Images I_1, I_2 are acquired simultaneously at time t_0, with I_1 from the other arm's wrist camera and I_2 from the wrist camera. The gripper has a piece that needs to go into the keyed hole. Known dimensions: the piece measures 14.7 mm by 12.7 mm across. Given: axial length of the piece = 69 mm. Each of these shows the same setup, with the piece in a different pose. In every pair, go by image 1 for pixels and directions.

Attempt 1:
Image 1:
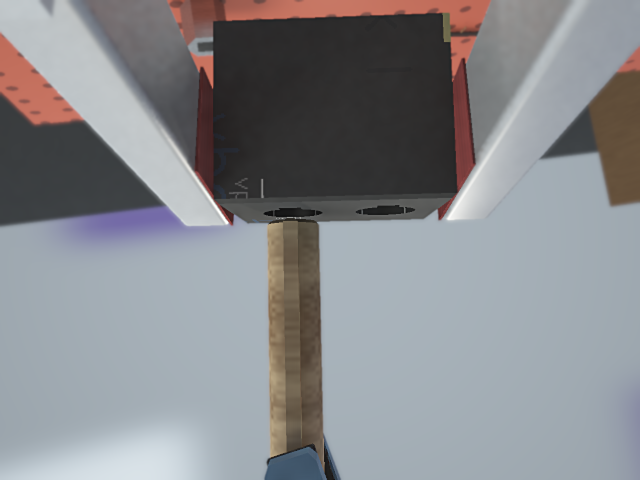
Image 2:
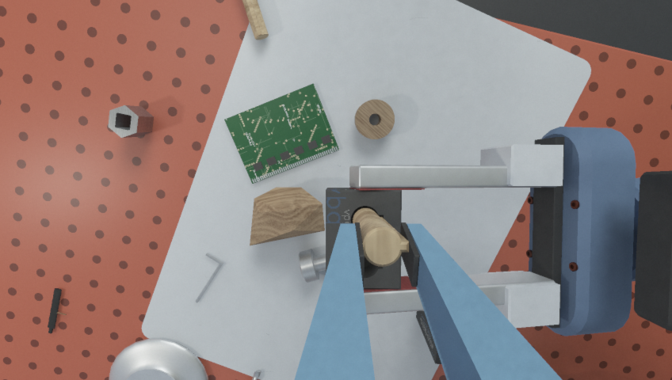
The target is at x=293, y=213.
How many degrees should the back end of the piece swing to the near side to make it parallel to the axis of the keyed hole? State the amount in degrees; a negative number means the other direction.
0

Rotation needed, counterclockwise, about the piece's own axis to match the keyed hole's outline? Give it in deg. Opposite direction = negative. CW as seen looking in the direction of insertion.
0
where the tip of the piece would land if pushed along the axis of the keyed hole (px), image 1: x=293, y=213
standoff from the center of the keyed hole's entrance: 2 mm

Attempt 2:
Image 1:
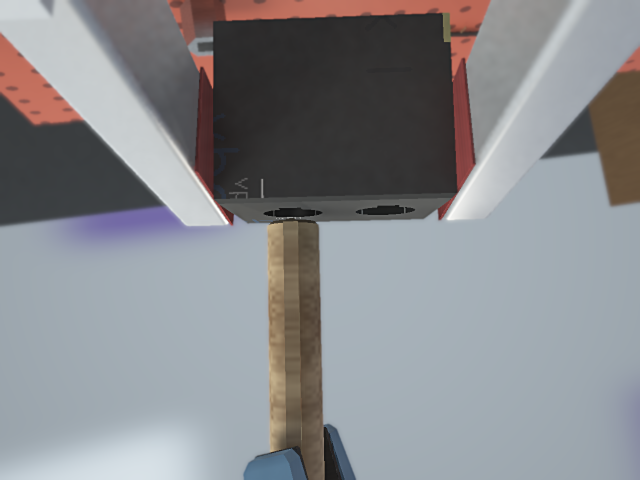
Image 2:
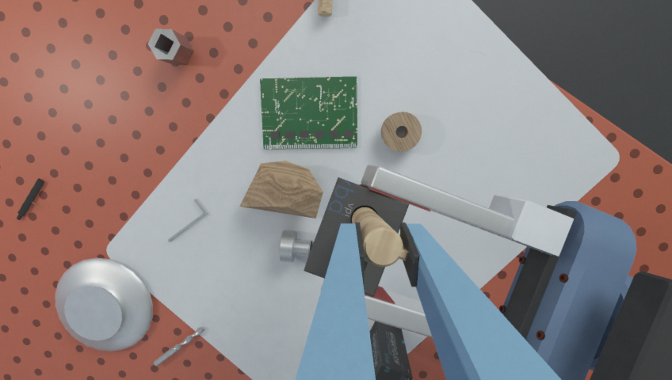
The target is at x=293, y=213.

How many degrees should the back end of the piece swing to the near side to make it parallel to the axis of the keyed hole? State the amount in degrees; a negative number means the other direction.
-1

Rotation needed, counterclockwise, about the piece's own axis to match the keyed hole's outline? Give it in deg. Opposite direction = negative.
0
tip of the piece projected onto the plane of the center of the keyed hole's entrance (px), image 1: x=293, y=213
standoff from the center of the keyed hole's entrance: 2 mm

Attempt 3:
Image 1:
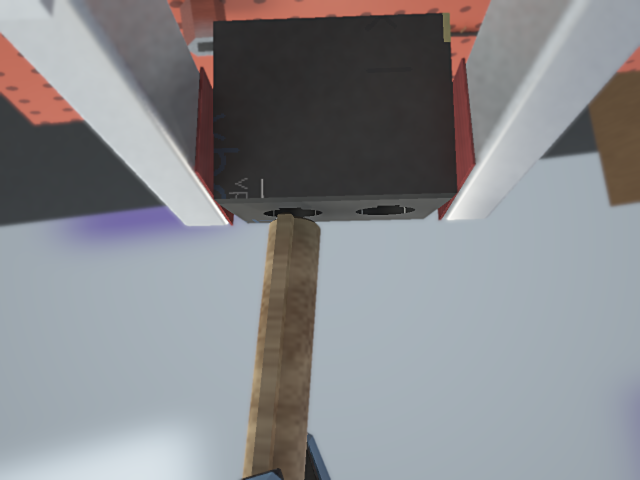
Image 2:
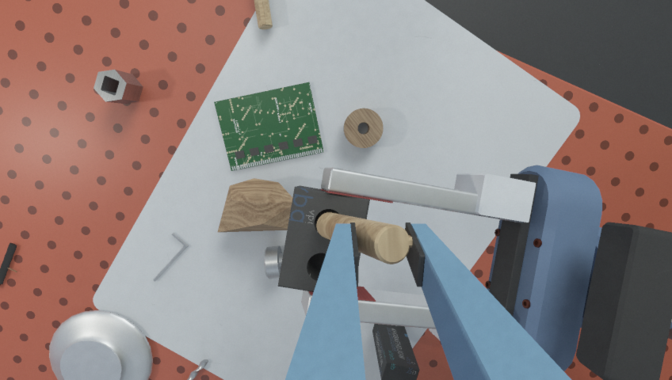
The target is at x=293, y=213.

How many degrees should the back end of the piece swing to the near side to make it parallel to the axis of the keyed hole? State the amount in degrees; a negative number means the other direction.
-16

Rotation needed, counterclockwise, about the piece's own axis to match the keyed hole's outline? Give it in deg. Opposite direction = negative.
-13
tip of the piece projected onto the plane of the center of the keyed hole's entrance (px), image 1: x=295, y=213
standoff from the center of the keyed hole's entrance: 3 mm

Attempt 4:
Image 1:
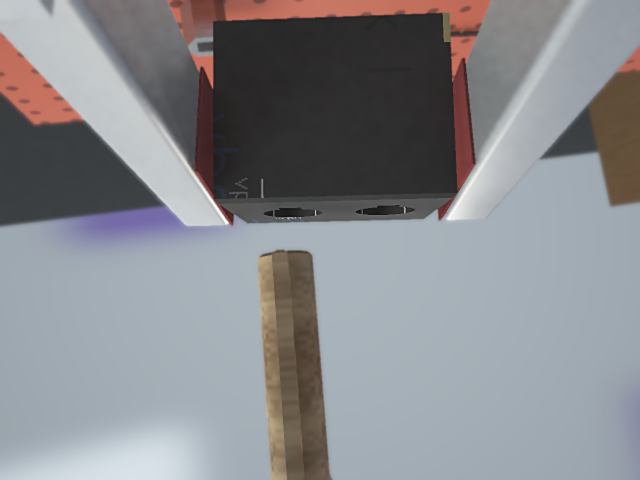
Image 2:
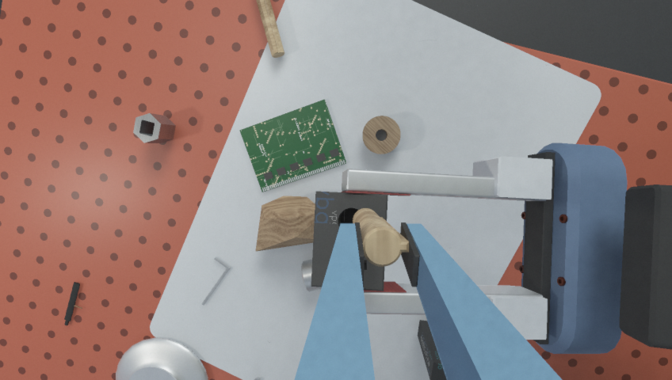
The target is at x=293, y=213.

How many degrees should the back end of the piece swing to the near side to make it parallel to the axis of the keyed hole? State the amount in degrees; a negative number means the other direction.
-4

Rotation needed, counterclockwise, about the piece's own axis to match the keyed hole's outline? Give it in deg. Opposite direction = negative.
-3
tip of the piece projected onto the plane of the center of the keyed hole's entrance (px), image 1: x=284, y=209
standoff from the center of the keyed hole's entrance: 10 mm

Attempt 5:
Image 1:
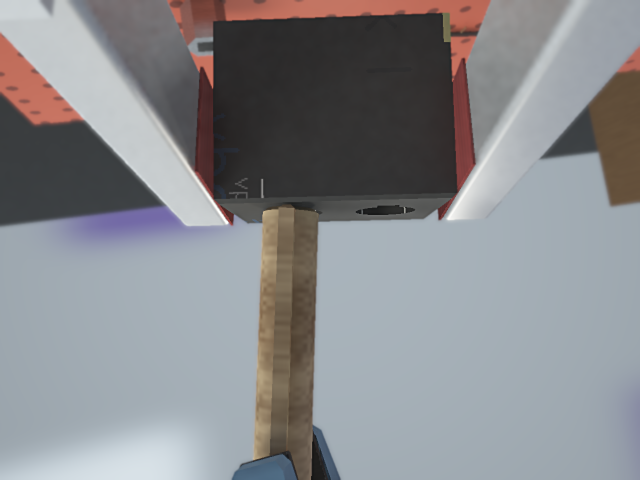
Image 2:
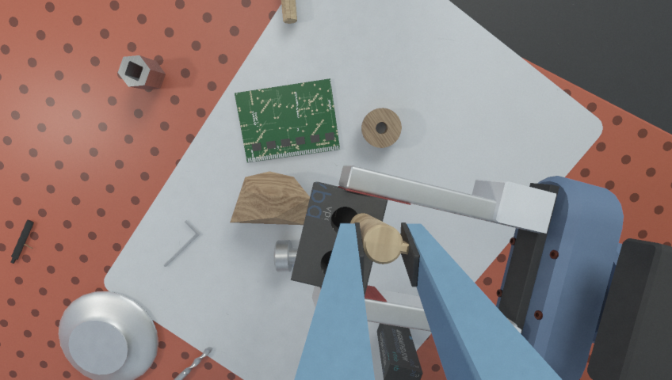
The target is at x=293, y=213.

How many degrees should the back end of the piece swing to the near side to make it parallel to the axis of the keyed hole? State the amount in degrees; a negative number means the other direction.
0

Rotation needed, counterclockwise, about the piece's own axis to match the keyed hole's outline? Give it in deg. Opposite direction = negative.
-2
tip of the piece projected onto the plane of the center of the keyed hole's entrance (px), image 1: x=291, y=208
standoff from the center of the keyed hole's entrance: 0 mm

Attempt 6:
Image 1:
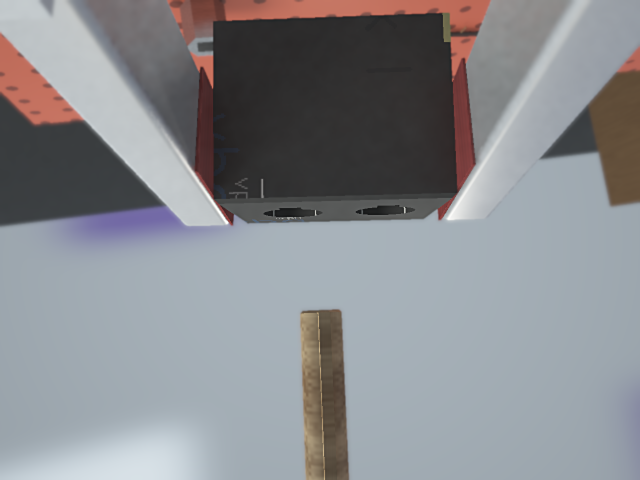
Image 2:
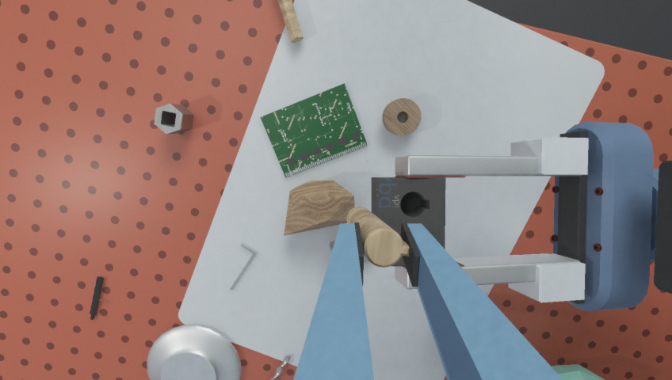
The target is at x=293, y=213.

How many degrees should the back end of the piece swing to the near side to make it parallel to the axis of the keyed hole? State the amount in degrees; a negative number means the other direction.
-3

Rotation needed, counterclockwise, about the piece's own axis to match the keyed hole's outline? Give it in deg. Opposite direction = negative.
+9
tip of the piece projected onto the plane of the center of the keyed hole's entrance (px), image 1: x=318, y=227
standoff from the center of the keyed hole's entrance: 25 mm
